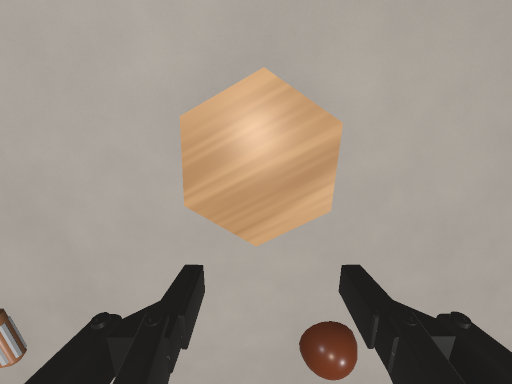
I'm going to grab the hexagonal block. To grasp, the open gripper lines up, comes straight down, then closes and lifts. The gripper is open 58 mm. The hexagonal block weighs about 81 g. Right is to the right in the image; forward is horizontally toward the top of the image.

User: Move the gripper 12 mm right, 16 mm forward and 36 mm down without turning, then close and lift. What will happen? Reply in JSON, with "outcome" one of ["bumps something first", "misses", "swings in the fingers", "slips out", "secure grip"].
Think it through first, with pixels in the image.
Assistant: Open fingertips: (238, 213) and (341, 213)
Their height above the table: 14 mm
Way in: a finger hits the hexagonal block at (232, 233).
Answer: {"outcome": "bumps something first"}
